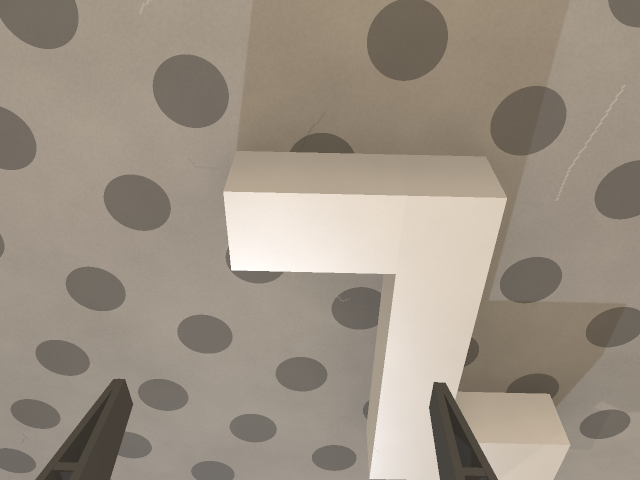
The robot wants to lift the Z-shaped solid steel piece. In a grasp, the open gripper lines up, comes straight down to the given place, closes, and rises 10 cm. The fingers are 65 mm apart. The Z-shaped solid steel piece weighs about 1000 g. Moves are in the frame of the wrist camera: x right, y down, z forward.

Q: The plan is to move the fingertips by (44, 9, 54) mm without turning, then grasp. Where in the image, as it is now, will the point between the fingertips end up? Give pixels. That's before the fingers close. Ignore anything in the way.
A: (432, 374)

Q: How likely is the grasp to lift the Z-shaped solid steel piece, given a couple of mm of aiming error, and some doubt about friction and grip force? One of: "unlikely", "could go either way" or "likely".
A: unlikely

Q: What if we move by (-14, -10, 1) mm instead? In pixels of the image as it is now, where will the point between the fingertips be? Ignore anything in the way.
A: (216, 345)

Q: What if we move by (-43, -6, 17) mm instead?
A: (109, 348)

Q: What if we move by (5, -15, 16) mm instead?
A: (306, 313)

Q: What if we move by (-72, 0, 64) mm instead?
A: (78, 338)

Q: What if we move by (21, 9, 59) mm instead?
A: (359, 369)

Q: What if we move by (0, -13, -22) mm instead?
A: (267, 356)
